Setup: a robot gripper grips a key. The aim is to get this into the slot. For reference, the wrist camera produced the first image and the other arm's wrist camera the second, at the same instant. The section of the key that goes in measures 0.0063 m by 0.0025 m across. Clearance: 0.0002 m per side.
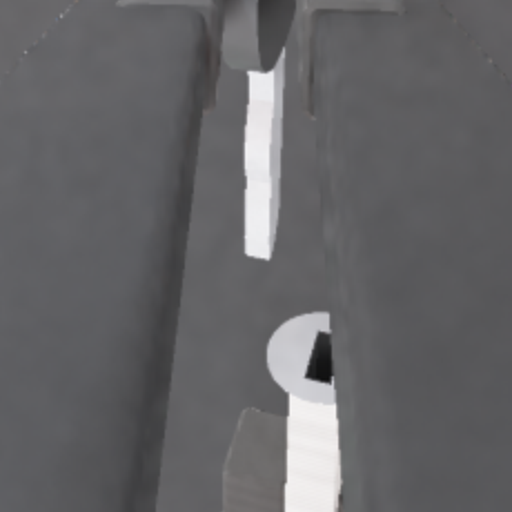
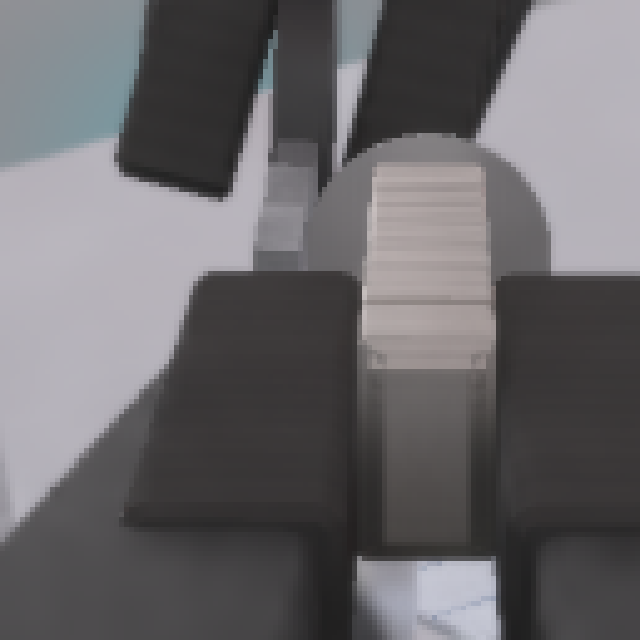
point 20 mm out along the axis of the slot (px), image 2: [428, 170]
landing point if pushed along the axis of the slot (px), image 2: [266, 314]
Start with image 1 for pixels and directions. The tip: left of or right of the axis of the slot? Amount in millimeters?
left, 7.2 mm
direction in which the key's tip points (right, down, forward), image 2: [-0.01, 0.10, -1.00]
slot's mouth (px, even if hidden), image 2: [428, 253]
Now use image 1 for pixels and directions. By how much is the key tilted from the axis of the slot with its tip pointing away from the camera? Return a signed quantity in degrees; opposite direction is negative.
-3
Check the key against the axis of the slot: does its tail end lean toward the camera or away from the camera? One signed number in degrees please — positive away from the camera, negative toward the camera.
3
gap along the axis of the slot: 9.8 mm
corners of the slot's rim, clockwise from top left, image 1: [317, 330], [344, 336], [331, 385], [303, 378]
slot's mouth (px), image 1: [324, 357]
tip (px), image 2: [275, 267]
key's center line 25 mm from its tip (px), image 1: [266, 55]
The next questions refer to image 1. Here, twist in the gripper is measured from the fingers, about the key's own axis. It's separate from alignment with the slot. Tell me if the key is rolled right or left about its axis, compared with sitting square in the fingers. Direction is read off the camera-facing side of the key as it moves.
left
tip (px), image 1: [260, 251]
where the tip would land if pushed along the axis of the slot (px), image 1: [258, 318]
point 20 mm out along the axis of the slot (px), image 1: [331, 214]
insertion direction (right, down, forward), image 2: [-0.01, 0.14, -0.99]
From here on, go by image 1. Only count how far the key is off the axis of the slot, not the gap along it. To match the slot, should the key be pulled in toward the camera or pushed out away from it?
Pulled in
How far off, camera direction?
4.9 mm too far from the camera.
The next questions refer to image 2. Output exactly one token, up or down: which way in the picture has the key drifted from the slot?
down
